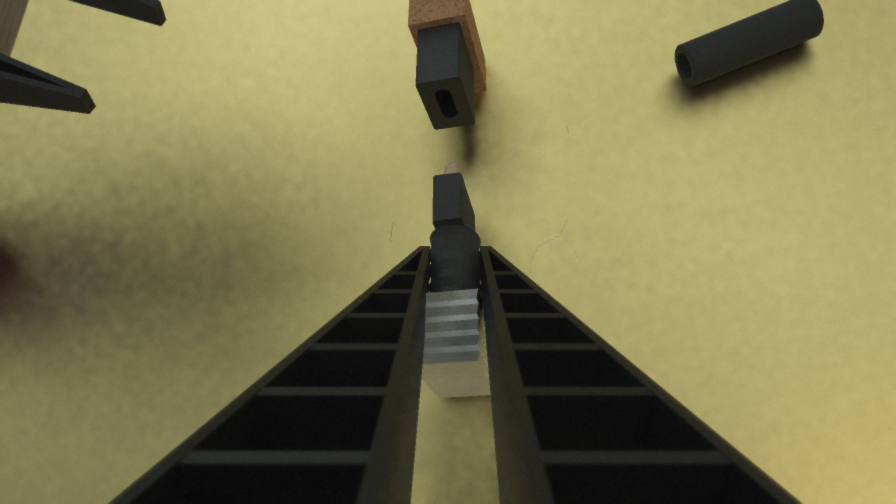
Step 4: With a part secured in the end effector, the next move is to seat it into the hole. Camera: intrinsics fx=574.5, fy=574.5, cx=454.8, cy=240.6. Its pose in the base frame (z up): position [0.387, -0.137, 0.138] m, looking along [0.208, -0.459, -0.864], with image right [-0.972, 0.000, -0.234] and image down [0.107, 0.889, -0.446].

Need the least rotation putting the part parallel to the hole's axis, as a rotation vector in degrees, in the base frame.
[-2, 0, -1]
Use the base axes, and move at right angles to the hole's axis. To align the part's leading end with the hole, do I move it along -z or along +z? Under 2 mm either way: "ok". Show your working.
Move right ≈ -2.4 mm, along [-0.97, 0.00, -0.24]
Move farther from the camera ≈ -4.6 mm, along [0.24, 0.00, -0.97]
z: -2.4 × -0.24 + -4.6 × -0.97 = 5.0 mm
Answer: +z
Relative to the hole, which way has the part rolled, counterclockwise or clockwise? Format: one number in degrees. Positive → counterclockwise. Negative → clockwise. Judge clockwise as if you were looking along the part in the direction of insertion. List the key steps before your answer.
Across its tip, its midline runs from (448, 175) to (461, 174)
Matched to the hole, that would run from (448, 175) to (461, 173)
So it's rolled about 2° clockwise
Answer: -2
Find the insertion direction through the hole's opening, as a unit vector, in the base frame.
[0.00, -1.00, 0.00]
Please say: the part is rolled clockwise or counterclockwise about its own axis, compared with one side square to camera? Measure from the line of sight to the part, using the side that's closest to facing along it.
Counterclockwise
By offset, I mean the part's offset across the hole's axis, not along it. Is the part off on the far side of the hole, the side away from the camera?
Yes
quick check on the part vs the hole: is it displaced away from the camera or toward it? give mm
away from the camera, 4.6 mm
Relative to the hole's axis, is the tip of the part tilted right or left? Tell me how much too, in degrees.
0 deg
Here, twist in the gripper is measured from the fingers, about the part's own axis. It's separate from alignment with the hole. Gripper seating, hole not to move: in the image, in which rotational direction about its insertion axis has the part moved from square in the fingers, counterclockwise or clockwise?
Counterclockwise
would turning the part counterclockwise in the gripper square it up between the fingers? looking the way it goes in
no
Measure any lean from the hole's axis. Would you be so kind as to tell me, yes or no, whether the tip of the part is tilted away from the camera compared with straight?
Yes
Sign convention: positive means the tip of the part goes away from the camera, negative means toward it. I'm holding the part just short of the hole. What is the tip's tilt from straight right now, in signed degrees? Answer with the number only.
2
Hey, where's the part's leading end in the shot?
(455, 174)
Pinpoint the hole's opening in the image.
(446, 104)
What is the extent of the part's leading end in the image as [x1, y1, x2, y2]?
[445, 162, 464, 186]
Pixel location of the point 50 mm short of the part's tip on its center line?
(456, 356)
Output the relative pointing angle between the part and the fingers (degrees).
43 deg
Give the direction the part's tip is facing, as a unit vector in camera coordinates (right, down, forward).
[-0.01, -0.87, 0.49]
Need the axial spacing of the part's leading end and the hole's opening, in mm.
20.0 mm
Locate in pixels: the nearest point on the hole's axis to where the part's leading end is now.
(445, 165)
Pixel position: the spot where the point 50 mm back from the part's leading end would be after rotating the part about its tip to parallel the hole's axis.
(454, 359)
